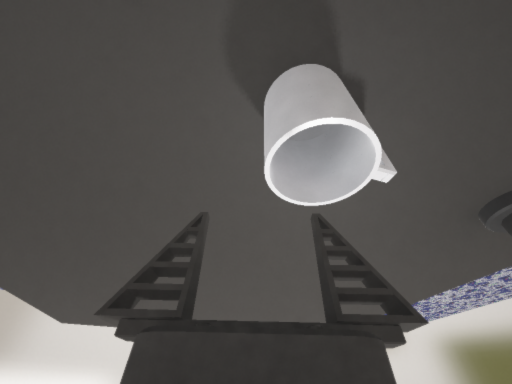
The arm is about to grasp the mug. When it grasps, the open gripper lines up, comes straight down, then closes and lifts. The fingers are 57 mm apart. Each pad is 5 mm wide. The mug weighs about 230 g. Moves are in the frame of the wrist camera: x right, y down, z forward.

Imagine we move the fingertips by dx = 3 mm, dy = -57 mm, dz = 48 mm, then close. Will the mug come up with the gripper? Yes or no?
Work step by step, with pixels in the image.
Open fingertips: (226, 134) and (300, 135)
Their height above the table: 64 mm
Way in: clear.
The fingers overlap it by 30 mm from their tips.
Width at the pads: 5 mm
Once gripped, the pads press on it head-on.
Weight: about 230 g
Center of mass: (315, 131), 44 mm horizontally from the middle of where it's gripped
The pads can hold that.
Answer: Yes
